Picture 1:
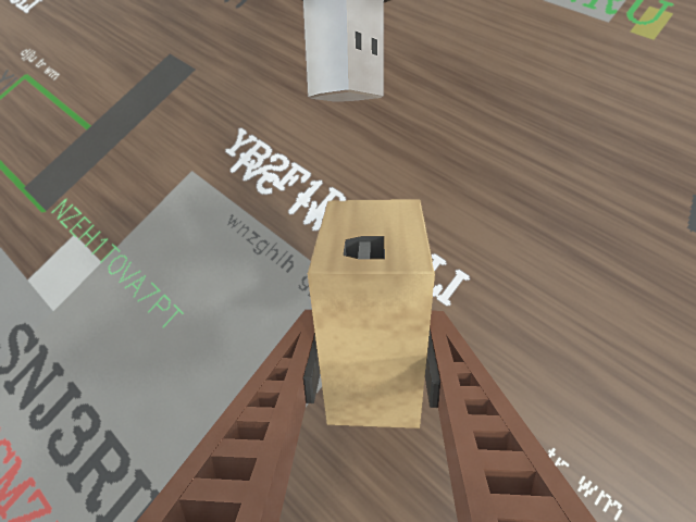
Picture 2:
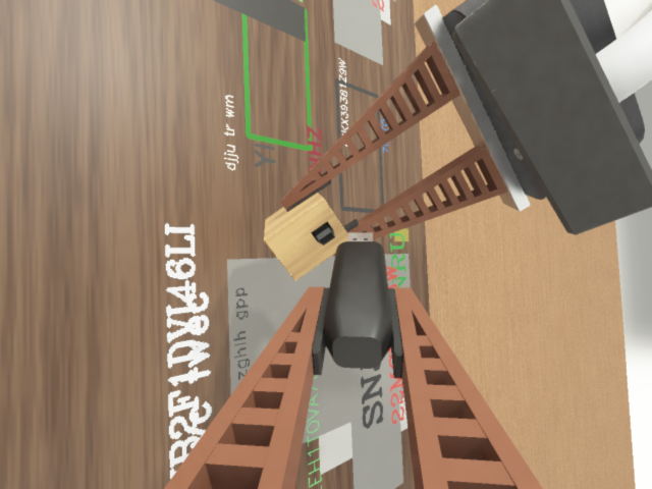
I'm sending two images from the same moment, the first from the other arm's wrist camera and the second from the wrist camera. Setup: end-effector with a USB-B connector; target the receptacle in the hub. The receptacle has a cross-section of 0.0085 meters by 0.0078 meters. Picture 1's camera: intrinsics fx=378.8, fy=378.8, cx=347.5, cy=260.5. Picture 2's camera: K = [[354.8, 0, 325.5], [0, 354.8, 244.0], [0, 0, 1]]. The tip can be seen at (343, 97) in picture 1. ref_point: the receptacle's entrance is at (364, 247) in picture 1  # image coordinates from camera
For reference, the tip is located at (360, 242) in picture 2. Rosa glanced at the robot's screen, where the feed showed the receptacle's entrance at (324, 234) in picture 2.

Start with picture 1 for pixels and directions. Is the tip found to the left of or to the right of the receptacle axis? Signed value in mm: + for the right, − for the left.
-2.3
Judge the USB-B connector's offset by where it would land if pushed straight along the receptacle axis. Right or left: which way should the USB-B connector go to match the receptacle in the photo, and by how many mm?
Right, 2.3 mm
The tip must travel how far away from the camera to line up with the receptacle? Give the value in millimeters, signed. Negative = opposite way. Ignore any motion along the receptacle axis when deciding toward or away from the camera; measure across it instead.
8.8
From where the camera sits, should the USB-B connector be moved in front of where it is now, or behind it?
behind
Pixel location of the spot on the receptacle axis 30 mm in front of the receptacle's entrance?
(359, 73)
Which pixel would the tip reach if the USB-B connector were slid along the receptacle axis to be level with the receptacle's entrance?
(352, 274)
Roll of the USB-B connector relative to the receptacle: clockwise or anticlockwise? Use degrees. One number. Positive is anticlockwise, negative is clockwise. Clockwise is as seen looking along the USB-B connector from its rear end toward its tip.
-31
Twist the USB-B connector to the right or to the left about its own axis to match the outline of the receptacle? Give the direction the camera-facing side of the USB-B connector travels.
right
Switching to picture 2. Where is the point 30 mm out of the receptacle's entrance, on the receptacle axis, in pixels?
(337, 255)
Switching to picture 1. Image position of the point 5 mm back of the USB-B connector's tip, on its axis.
(342, 55)
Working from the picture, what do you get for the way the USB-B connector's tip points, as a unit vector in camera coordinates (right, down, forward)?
[0.03, 0.96, 0.28]
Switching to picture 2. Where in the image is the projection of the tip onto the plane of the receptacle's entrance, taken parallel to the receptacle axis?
(344, 225)
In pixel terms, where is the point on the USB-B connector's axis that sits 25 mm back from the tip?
(359, 280)
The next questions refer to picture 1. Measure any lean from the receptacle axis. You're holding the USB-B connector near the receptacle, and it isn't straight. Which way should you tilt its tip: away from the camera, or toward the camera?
away
